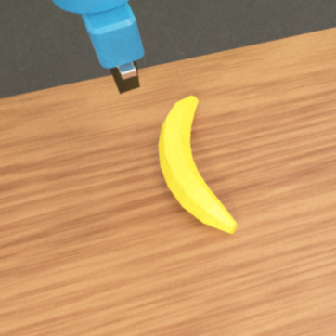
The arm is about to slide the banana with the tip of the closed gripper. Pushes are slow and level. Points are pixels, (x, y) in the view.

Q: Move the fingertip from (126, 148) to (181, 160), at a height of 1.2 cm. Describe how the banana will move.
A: It slides along with almost no turn.

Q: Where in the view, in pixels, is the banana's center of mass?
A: (184, 160)

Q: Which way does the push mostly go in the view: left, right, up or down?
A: right
